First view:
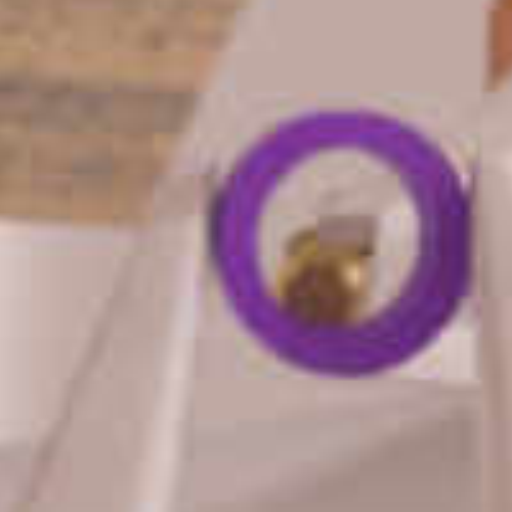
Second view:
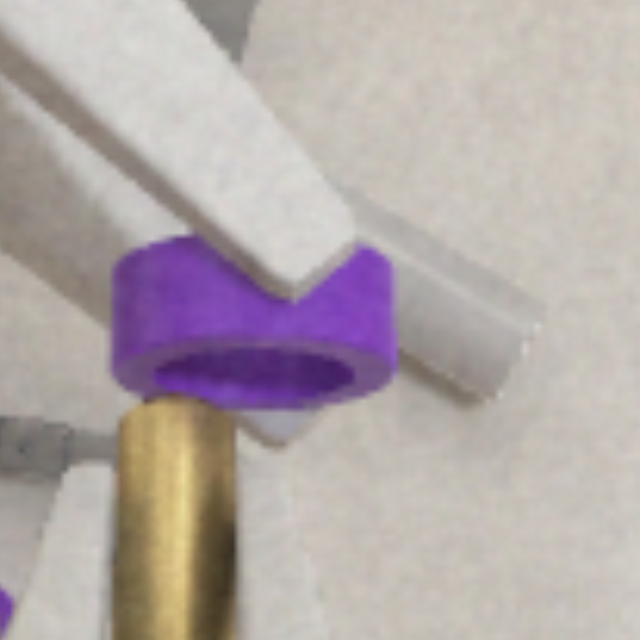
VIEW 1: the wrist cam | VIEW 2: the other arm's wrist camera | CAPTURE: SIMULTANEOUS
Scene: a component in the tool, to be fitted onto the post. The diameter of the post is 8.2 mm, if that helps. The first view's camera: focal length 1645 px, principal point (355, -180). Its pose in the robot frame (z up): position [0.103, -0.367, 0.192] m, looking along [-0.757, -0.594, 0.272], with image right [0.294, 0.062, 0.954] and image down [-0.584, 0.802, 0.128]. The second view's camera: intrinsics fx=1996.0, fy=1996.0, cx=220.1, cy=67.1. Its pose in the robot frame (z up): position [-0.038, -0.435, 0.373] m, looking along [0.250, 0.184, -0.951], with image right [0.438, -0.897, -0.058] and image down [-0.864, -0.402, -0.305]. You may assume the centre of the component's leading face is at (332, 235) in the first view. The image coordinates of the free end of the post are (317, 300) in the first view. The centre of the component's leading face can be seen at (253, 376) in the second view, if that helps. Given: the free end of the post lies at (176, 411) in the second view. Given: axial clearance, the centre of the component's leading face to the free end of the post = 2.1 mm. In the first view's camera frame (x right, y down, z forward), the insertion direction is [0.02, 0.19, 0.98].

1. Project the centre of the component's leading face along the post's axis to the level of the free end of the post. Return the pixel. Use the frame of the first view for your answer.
(333, 233)
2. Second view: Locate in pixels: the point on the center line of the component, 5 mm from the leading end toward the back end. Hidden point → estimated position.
(252, 308)
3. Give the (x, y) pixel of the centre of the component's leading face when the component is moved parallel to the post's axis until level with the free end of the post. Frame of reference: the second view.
(253, 403)
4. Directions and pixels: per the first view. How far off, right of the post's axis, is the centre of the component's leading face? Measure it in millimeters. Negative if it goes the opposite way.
1.3
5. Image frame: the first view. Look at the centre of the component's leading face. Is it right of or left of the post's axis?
right
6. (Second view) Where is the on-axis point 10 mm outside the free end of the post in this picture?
(178, 287)
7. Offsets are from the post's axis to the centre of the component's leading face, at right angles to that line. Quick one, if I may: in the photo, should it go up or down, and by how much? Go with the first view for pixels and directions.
Down, 5.4 mm
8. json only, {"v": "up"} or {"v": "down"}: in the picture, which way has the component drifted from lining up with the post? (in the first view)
{"v": "up"}
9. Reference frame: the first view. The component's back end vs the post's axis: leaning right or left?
right
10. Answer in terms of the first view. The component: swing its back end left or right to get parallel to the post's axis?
left
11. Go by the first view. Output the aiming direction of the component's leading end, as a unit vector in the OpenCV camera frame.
[-0.19, 0.18, 0.97]
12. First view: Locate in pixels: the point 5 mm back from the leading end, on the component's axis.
(343, 239)
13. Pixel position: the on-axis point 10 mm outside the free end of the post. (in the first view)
(312, 314)
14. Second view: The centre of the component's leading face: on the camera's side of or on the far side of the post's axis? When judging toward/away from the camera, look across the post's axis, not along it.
camera's side
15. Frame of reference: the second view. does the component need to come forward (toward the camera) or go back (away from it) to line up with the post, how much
back, 1.3 mm
